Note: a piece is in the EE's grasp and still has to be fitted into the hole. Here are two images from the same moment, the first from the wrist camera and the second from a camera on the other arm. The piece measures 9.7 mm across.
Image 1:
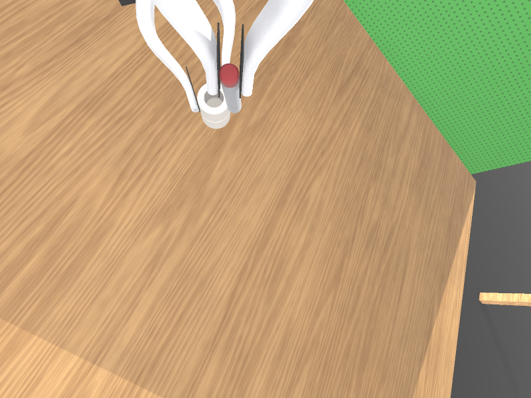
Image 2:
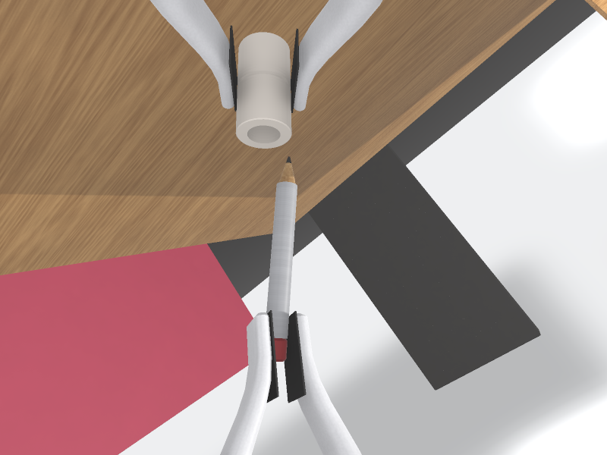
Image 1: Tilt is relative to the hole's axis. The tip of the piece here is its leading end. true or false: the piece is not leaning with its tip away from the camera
false

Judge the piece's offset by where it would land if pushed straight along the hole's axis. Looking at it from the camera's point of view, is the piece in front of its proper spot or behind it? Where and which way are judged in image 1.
front

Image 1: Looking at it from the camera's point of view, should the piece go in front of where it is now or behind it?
behind

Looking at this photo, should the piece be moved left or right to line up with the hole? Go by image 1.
It should be moved left.

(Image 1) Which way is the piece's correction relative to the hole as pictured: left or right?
Left

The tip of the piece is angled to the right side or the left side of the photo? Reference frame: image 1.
It is angled to the right side.

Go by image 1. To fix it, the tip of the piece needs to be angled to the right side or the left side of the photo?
It needs to be angled to the left side.
